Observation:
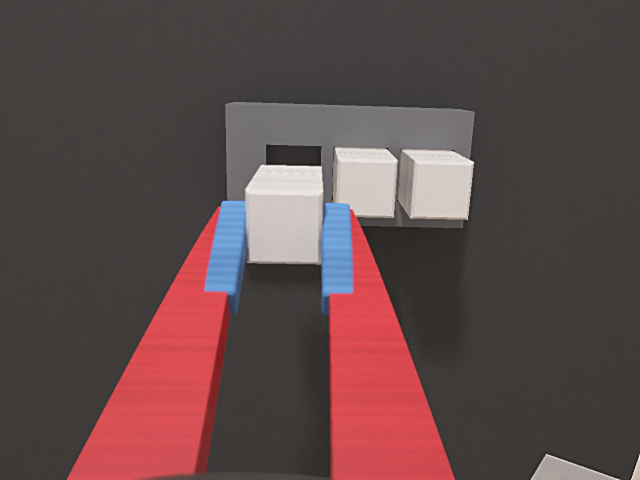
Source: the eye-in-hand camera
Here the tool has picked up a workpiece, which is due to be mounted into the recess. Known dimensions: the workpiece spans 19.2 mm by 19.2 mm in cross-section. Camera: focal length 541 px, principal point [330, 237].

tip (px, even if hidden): [291, 194]
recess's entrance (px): [293, 172]
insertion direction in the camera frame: [-0.03, -0.28, 0.96]
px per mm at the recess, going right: 2.7
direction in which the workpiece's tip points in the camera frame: [-0.03, -0.28, 0.96]
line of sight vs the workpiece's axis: 12°

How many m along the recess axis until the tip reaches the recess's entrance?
Hard to tell from nearly end-on: about 0.0240 to 0.0460 m. A side view would settle it.
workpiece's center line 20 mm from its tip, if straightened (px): [288, 208]
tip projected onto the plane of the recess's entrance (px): [294, 180]

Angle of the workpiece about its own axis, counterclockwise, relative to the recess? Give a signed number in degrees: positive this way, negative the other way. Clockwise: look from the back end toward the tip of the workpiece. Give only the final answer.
0

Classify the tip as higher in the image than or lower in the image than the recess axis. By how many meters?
0.0027 m lower

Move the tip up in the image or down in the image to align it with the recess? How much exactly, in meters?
0.0027 m up
